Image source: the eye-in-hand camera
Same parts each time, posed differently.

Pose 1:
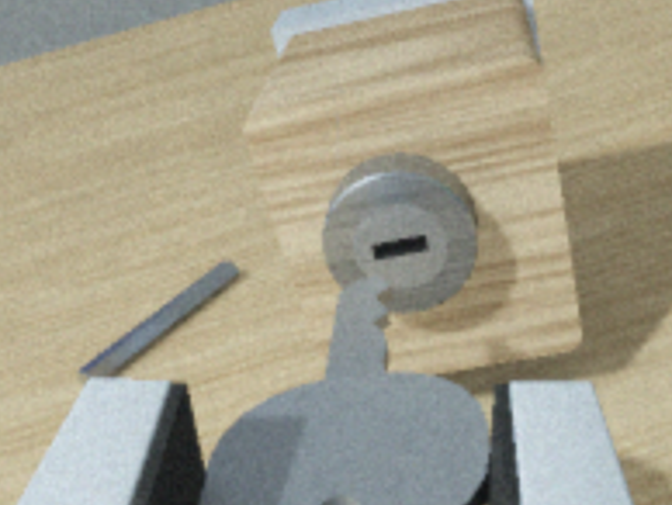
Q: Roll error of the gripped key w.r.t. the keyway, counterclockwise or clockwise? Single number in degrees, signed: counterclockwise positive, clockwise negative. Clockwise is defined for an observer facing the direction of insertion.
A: -4.1

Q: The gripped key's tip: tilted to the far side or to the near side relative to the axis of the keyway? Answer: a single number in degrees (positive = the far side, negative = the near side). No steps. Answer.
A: 1.4

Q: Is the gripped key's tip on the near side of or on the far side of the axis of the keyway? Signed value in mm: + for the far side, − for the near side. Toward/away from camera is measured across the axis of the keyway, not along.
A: 0

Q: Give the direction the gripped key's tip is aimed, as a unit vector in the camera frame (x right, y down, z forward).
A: [-0.01, -0.56, 0.83]

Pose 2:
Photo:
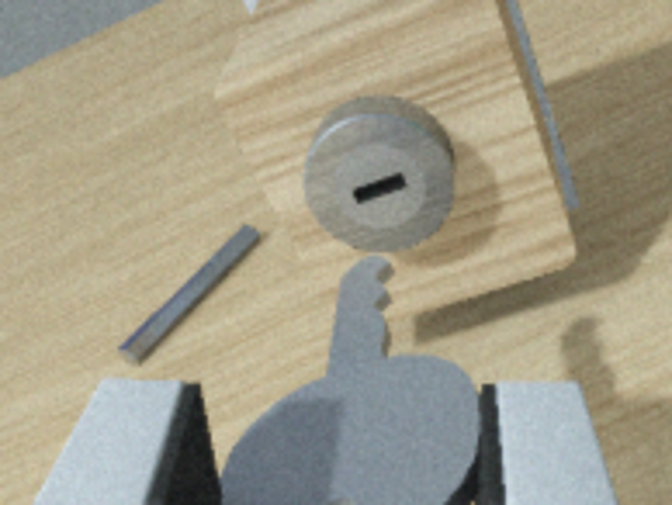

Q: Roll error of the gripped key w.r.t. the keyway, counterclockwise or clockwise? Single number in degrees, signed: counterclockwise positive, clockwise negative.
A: 0.0

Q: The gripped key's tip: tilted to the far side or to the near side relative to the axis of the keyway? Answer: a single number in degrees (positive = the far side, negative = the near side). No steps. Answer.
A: 0.3

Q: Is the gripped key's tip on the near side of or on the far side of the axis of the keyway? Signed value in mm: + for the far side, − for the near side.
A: 0

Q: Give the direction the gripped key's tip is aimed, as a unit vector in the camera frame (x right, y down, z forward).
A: [0.00, -0.62, 0.78]

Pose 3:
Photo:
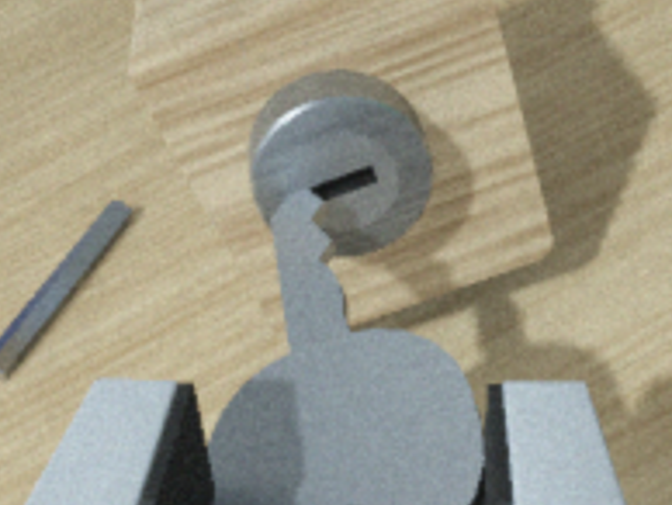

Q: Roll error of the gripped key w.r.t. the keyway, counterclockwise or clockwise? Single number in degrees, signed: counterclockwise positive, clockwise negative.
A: 0.2

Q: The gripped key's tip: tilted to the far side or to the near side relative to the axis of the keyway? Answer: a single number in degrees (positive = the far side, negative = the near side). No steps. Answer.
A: -9.9

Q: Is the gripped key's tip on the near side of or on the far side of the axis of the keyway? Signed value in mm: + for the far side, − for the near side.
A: 0

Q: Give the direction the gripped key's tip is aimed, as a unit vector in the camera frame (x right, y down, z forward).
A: [-0.20, -0.79, 0.58]

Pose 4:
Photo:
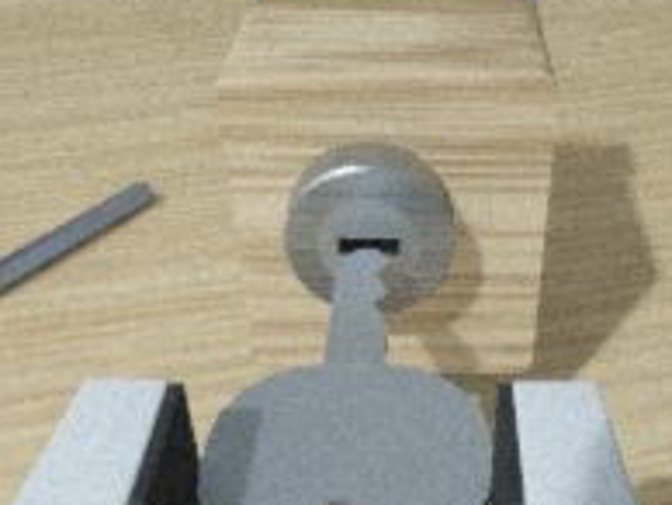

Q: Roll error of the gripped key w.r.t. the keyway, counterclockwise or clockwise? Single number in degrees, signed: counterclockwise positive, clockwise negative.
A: 0.0

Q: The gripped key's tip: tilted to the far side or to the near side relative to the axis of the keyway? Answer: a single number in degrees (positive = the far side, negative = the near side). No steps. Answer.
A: 0.0

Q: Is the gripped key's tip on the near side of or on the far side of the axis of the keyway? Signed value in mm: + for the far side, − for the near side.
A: 0

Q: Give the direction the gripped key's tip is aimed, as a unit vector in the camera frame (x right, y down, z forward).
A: [-0.01, -0.64, 0.77]

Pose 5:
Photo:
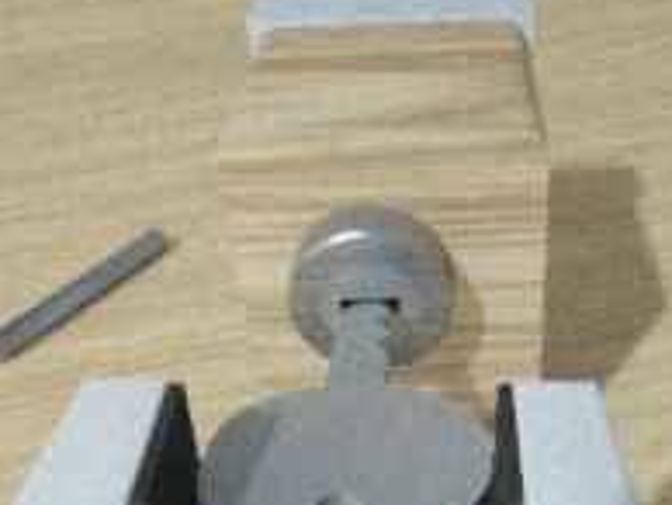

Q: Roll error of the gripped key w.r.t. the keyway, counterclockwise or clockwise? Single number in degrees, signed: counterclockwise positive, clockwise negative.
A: -1.9

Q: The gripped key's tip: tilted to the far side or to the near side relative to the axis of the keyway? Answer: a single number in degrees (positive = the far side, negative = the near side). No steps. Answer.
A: 11.2

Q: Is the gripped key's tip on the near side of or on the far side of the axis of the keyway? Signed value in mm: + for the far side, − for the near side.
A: 0

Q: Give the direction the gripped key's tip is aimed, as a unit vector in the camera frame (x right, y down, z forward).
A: [-0.01, -0.48, 0.88]

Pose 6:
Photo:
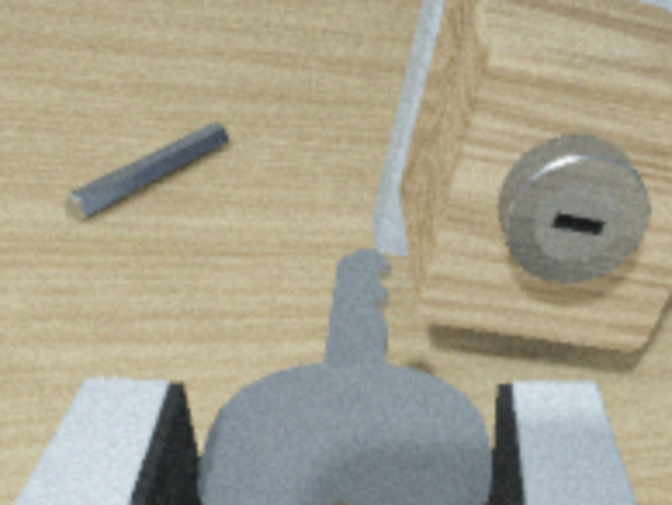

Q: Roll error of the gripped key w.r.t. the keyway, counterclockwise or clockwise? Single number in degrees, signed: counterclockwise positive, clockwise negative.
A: 11.8

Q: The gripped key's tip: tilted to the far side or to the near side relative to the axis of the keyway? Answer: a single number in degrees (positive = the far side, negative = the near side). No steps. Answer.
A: 2.5

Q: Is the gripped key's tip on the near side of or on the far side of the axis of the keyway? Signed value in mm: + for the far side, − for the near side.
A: -16

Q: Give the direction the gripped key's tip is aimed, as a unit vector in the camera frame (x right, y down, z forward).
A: [-0.01, -0.64, 0.77]

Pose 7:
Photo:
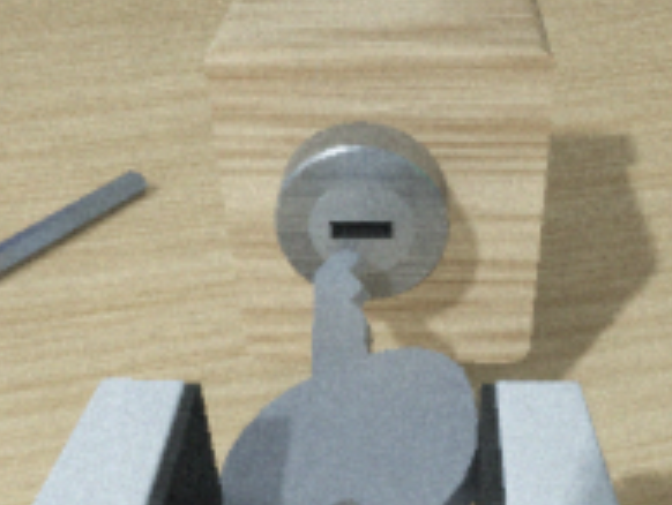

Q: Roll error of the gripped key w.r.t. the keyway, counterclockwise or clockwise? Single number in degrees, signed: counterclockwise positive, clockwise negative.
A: 23.1

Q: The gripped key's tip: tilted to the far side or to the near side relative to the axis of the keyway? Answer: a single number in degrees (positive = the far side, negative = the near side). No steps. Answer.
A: 1.0

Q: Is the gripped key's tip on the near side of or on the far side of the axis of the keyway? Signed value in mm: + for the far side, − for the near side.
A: 4

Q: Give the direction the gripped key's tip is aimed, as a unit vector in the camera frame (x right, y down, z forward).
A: [-0.09, -0.64, 0.77]

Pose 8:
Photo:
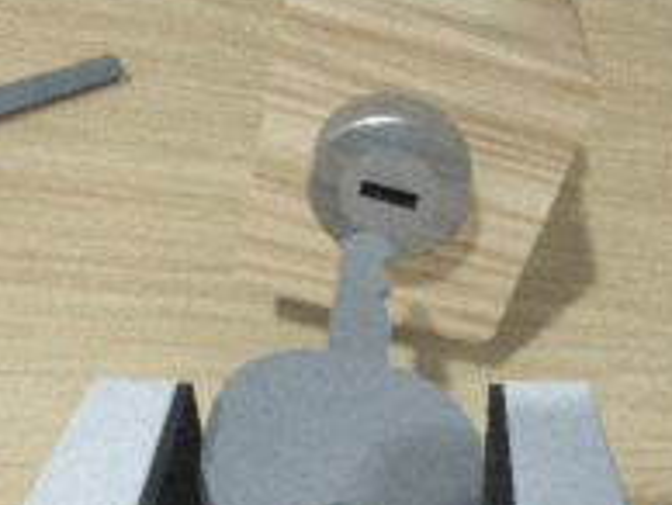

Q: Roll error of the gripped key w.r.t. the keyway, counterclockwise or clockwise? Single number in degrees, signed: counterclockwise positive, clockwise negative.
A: 0.1

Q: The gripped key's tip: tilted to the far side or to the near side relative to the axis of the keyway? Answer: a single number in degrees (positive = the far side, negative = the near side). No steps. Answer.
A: -0.6

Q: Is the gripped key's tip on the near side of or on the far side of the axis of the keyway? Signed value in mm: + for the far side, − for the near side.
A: 0

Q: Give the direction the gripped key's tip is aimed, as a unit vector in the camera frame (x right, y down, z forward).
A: [0.01, -0.69, 0.72]
